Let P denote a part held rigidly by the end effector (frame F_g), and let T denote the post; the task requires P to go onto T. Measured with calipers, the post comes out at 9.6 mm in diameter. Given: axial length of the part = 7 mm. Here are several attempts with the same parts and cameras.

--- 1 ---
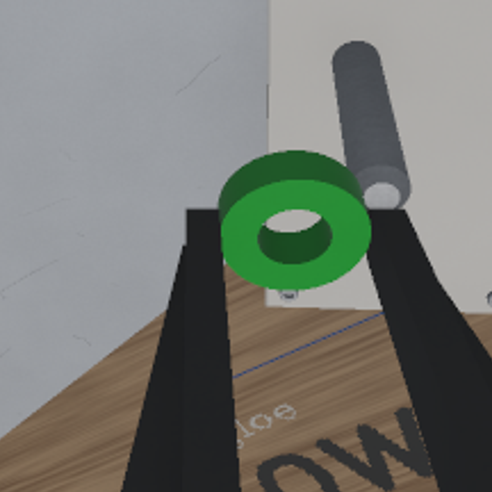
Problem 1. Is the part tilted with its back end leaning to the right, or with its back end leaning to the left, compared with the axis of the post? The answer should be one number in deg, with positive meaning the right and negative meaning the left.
4

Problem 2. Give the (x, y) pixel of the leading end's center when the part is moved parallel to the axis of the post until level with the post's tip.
[289, 196]

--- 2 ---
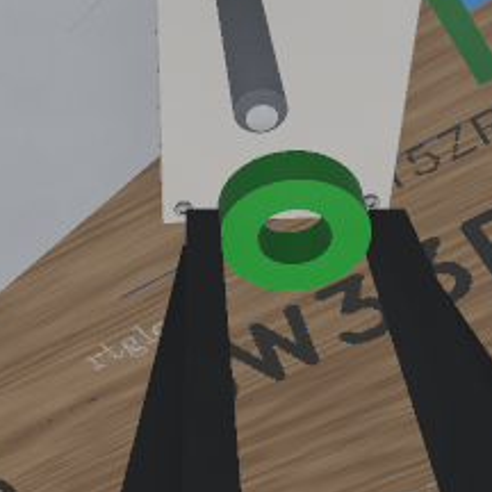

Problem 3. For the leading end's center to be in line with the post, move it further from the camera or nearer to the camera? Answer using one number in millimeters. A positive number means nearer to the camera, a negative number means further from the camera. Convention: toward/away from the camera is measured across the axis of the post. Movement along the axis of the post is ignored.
2.3

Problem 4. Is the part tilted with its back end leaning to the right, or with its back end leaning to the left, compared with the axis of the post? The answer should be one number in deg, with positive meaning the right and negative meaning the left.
-2

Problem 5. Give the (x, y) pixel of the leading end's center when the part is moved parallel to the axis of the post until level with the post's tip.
[273, 126]

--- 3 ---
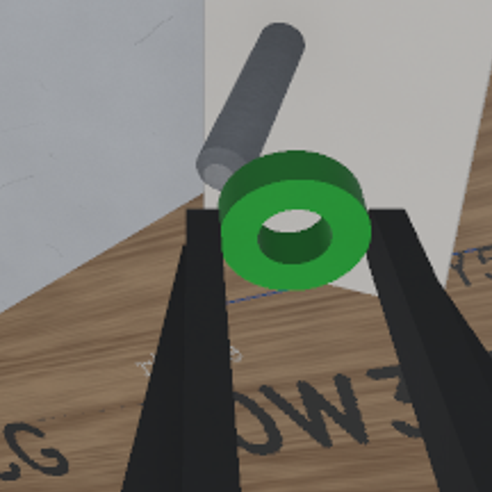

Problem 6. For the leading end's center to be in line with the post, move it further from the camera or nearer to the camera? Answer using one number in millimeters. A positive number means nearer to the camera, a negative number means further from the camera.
-5.6

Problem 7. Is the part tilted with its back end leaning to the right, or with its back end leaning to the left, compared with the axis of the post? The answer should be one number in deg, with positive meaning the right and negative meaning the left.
18

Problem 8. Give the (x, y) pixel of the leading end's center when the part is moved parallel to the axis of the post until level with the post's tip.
[298, 183]

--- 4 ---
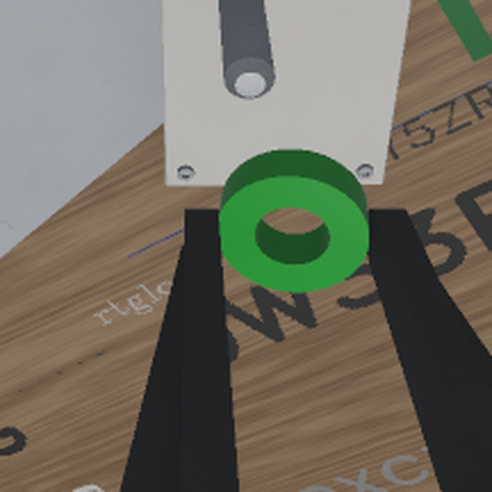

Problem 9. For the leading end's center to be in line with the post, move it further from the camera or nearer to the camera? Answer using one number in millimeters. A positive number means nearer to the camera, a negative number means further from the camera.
1.1

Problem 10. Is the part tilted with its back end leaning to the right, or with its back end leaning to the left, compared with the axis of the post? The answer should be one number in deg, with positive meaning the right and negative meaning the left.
-7

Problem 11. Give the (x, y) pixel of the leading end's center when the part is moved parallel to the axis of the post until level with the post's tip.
[275, 86]

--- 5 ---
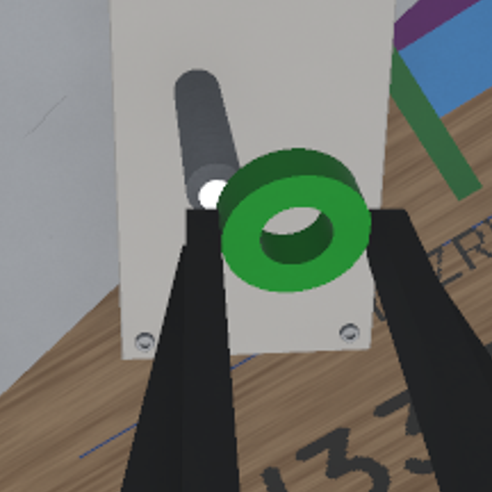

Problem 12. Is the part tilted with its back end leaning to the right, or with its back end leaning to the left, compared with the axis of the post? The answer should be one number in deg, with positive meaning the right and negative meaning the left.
0

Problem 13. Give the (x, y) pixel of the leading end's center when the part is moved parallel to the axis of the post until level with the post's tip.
[282, 192]

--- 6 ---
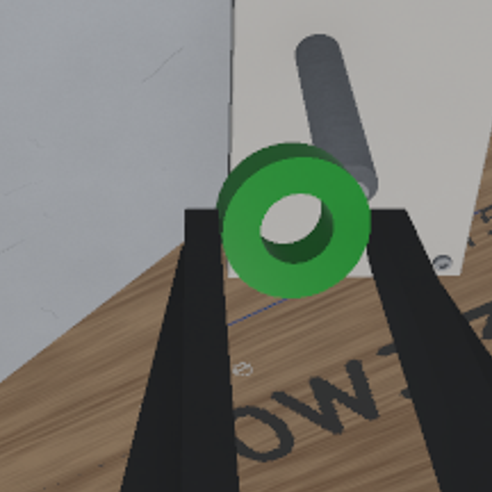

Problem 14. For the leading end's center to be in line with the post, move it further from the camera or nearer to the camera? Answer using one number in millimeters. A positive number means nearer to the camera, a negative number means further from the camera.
-7.5

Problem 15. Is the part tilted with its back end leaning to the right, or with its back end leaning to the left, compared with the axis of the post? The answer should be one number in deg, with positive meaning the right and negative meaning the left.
11

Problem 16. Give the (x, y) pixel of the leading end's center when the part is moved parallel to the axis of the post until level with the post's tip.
[280, 172]

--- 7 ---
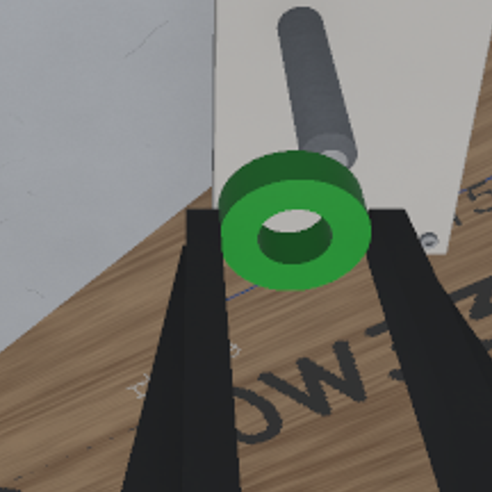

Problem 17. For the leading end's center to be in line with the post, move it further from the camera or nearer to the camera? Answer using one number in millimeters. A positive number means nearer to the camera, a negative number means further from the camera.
-2.1

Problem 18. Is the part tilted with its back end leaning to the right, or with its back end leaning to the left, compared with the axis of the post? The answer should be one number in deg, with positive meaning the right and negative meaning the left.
0

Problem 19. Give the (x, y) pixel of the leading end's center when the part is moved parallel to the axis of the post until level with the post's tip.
[283, 161]

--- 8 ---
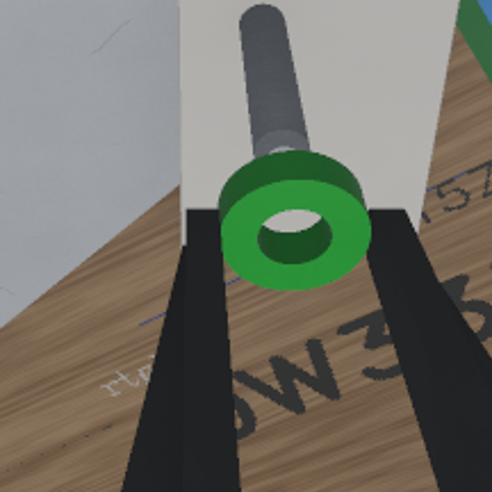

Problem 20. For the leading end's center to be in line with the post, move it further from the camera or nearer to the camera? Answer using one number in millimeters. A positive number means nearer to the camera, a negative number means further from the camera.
0.0

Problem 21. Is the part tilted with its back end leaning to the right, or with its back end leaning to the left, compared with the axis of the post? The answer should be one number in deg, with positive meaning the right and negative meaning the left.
0

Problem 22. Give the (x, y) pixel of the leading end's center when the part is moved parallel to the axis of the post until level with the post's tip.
[283, 159]
